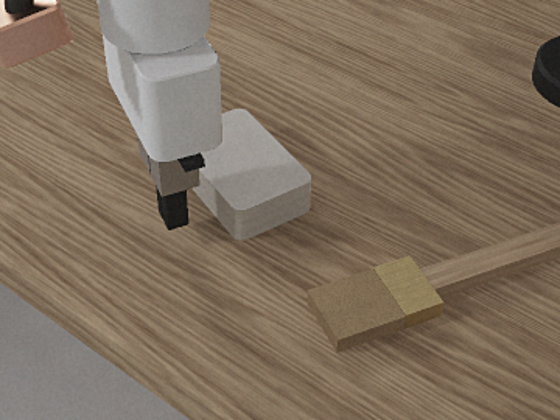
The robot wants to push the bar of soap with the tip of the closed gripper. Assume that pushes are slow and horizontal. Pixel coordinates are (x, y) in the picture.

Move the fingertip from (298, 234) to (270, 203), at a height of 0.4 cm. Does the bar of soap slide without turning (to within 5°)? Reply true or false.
true
